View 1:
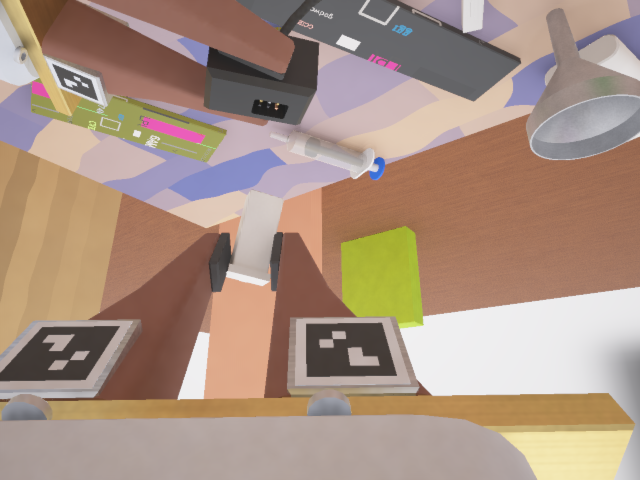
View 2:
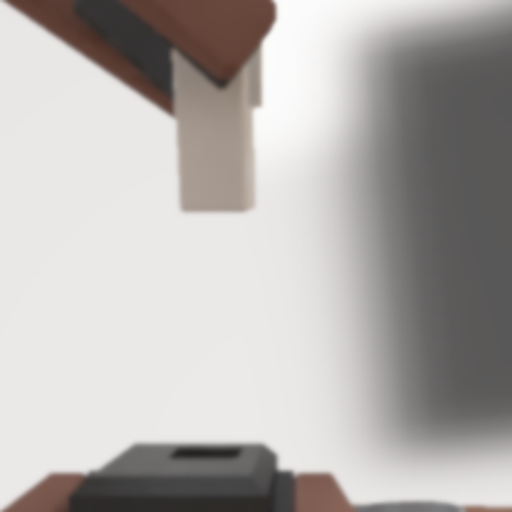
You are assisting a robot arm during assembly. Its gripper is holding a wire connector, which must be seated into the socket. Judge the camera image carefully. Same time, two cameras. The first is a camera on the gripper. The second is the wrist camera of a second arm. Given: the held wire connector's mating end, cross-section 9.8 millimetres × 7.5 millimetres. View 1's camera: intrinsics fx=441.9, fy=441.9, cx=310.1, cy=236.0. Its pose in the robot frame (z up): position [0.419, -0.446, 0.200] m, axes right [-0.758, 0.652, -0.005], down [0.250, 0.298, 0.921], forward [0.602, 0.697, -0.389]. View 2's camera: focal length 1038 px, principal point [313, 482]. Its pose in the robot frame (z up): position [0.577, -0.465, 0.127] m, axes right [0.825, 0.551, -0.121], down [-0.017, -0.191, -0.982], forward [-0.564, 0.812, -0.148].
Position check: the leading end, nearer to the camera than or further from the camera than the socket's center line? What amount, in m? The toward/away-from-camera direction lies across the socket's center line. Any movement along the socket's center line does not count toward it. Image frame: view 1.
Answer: further, 0.0019 m
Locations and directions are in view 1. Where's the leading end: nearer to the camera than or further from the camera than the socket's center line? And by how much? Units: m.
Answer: further, 0.0019 m
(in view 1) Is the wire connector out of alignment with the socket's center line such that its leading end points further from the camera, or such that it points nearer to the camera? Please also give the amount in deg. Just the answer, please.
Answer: further, 1 degree
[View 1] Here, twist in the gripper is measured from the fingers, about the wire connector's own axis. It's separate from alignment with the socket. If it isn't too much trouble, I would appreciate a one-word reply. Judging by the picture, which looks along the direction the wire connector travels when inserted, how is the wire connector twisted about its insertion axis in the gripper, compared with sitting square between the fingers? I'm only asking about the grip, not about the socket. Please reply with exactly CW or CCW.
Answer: CW
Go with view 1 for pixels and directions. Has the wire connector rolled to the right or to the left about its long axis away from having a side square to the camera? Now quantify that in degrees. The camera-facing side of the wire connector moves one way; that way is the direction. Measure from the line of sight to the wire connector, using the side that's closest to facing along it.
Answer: right, 9 degrees
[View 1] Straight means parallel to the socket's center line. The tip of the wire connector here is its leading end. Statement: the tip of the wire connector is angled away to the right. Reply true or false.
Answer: true
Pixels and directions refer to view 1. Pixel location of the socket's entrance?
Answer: [269, 109]
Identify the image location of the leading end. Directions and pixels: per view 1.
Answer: [264, 198]
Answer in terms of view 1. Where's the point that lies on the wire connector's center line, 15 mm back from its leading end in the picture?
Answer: [253, 247]
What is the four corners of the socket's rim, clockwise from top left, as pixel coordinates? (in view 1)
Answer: [254, 98], [289, 105], [283, 119], [250, 113]
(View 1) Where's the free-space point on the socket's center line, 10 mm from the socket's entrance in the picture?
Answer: [267, 139]
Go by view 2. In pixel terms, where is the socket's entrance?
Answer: [206, 452]
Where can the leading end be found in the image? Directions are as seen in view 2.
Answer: [219, 210]
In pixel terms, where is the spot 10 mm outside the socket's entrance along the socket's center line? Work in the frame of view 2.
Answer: [205, 366]
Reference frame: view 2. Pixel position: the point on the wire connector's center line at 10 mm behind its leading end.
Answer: [216, 116]
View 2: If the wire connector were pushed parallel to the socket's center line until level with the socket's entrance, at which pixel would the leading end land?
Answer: [222, 451]
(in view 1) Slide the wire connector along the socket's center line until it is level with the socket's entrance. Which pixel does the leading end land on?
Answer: [271, 113]
